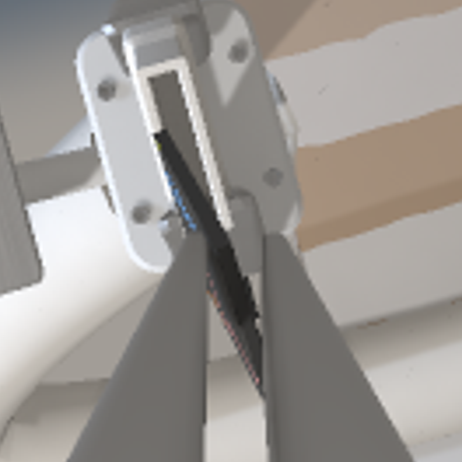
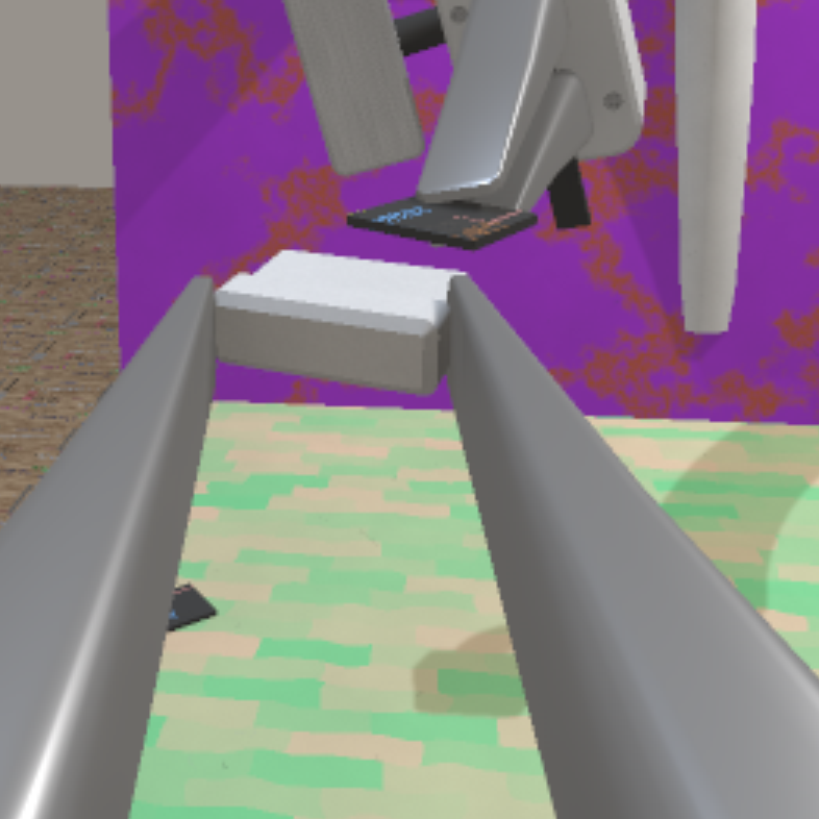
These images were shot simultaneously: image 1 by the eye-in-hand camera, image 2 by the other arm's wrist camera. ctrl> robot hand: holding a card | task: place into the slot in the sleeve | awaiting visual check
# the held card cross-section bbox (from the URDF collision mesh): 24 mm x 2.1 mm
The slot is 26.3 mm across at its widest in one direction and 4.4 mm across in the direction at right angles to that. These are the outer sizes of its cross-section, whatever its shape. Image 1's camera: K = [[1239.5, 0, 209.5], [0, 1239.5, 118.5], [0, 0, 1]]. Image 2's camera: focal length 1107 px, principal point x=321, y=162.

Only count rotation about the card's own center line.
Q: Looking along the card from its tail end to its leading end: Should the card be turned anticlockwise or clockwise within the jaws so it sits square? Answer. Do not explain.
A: Clockwise
